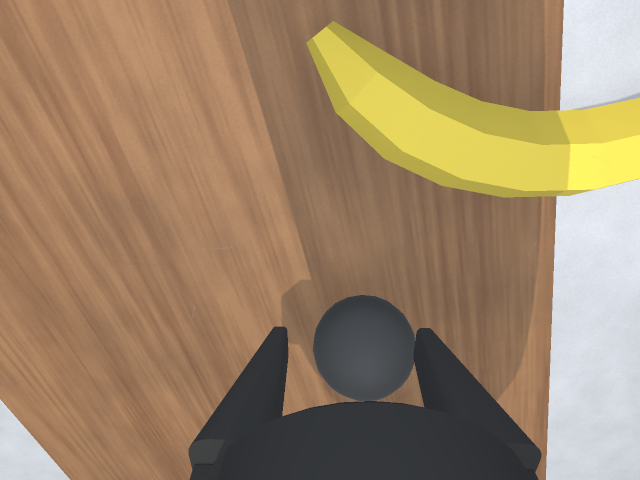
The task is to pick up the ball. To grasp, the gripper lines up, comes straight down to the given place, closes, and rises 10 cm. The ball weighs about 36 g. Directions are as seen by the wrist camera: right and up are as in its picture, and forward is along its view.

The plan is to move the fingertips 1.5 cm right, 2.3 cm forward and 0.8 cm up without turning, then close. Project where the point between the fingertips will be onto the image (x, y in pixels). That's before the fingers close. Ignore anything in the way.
(381, 310)

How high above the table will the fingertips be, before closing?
2.8 cm

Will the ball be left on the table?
Yes

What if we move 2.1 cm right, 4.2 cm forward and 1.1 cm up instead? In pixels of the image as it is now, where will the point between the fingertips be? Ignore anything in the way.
(388, 299)

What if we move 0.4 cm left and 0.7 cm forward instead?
(341, 338)
